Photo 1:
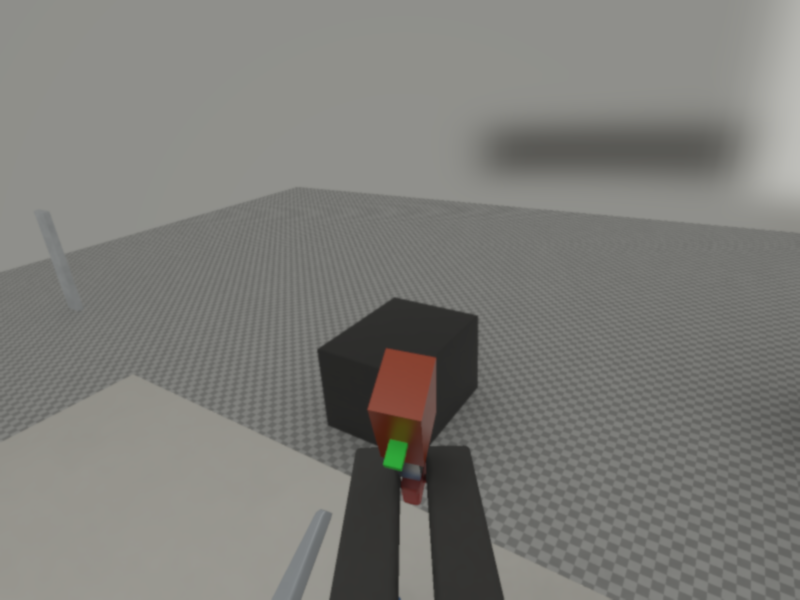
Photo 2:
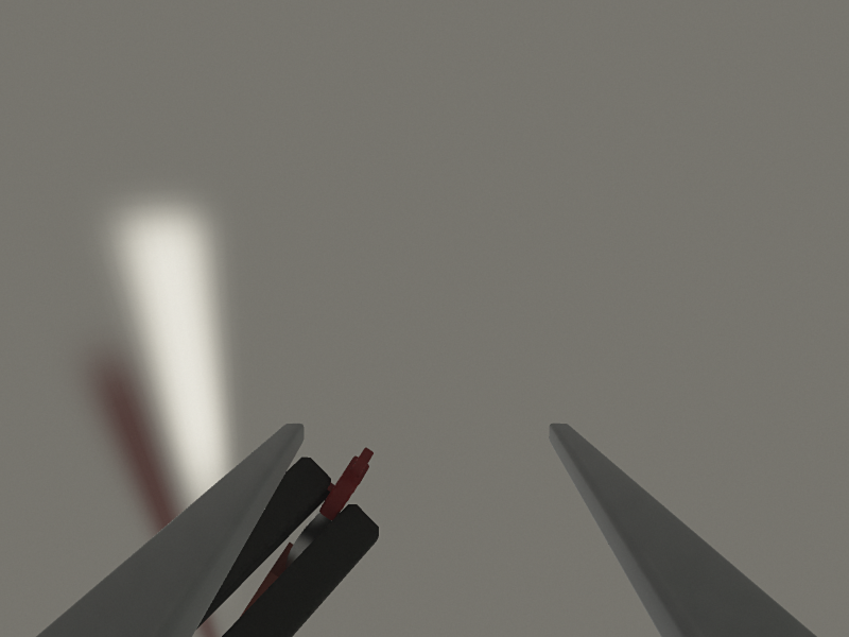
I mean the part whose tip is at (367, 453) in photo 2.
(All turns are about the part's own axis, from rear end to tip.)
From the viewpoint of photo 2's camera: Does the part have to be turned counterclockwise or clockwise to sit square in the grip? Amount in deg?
14° clockwise
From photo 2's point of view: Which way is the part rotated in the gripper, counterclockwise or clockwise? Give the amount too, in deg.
14° counterclockwise
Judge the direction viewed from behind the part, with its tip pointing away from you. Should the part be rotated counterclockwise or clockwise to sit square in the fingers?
Counterclockwise
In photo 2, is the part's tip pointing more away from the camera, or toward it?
Toward
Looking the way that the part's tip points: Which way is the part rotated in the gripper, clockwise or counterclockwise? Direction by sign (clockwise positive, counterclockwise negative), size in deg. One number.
+14
